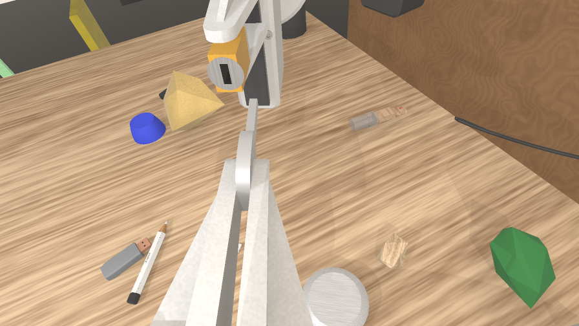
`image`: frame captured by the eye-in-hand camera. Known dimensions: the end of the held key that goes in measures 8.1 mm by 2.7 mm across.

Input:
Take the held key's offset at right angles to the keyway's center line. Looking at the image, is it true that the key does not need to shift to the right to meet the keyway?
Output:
Yes
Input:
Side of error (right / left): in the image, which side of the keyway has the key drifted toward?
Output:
Right
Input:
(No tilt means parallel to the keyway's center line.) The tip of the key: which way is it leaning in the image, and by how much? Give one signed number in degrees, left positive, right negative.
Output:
3.3°
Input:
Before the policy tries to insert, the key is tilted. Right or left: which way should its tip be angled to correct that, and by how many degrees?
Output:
Right, 3.3 degrees
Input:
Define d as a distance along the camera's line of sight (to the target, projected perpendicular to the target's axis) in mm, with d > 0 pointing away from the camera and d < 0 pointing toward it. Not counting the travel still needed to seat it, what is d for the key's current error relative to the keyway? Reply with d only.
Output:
0.9
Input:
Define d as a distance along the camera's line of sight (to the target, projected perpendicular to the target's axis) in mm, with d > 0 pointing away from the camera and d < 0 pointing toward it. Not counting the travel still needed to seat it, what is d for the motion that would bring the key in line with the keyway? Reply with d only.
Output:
-0.9
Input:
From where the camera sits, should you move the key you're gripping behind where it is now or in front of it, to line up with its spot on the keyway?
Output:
In front
